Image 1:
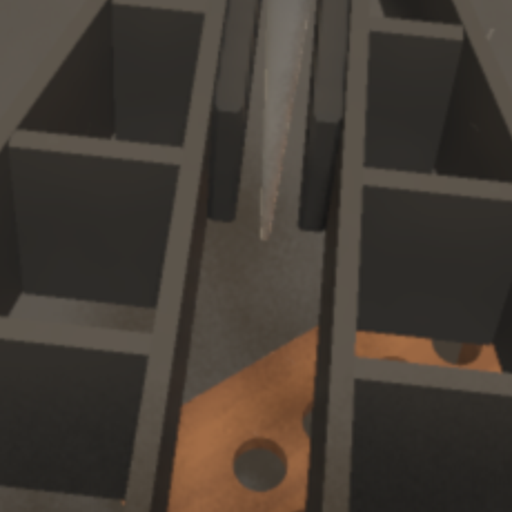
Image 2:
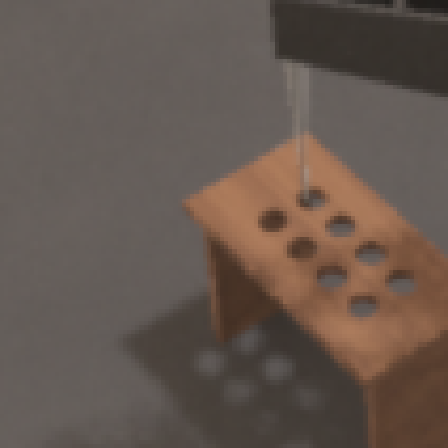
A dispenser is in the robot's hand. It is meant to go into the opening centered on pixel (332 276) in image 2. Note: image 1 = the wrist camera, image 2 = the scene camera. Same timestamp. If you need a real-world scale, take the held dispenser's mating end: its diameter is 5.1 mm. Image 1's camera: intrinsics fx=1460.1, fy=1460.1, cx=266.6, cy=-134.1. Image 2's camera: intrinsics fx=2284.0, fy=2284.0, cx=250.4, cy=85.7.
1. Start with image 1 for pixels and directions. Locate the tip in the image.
(264, 237)
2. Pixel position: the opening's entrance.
(329, 421)
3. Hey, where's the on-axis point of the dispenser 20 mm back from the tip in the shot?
(275, 139)
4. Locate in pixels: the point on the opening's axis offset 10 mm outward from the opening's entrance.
(335, 386)
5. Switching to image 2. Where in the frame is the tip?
(305, 199)
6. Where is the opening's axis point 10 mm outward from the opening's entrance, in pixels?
(330, 246)
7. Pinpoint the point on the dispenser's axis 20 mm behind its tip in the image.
(300, 132)
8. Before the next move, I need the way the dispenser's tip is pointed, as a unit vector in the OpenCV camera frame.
[0.07, 0.73, 0.68]
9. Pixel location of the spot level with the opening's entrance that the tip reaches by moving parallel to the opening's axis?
(313, 314)
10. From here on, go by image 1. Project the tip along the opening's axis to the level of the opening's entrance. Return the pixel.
(249, 385)
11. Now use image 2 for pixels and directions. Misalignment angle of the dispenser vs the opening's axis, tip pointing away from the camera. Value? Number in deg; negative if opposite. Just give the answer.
0
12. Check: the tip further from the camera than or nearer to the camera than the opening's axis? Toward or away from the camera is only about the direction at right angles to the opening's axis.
Nearer
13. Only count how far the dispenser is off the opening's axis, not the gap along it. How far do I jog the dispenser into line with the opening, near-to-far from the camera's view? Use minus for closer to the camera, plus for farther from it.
+11.1 mm
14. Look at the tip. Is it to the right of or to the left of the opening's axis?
Left
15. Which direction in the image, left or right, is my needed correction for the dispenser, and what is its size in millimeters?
Right, 4.7 mm
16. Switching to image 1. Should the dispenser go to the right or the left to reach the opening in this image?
The right
